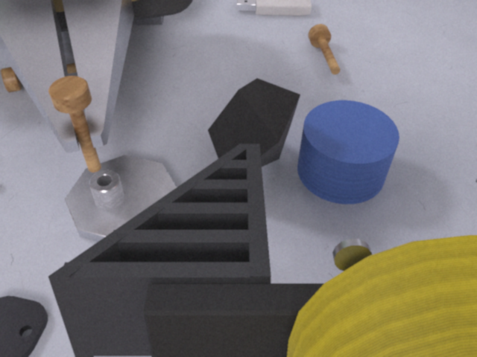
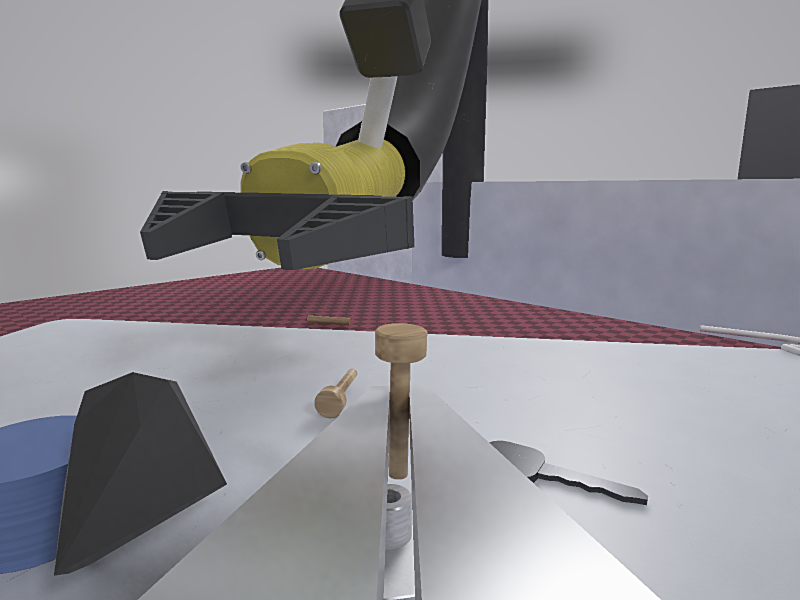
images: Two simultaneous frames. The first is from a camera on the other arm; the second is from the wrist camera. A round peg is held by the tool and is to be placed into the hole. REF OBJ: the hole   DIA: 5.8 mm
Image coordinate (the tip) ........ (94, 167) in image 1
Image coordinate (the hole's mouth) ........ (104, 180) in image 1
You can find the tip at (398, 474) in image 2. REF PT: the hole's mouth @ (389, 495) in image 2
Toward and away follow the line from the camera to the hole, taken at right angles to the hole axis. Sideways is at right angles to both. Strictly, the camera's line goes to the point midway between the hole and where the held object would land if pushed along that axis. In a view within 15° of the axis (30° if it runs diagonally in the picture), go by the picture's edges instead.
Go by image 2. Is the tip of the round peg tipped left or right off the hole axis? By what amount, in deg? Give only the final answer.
1 degree left
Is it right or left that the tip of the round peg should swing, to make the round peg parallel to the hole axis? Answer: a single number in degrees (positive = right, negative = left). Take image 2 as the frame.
1
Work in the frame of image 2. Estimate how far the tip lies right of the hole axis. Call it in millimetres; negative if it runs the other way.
2.2
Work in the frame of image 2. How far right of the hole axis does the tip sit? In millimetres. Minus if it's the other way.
2.2
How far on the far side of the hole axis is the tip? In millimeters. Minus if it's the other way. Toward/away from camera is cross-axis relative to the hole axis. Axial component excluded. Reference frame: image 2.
-1.1
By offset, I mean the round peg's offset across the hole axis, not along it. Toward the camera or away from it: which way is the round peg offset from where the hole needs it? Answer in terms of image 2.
Toward
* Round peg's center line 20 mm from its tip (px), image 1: (81, 127)
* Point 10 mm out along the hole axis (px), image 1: (99, 161)
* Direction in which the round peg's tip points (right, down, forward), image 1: [0.00, 0.67, 0.74]
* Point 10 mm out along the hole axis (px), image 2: (389, 459)
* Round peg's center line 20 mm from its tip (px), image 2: (399, 398)
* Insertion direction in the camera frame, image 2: [0.00, 0.98, 0.21]
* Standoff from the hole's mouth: 6.6 mm
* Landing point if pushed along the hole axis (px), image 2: (398, 498)
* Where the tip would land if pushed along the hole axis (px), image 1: (98, 179)
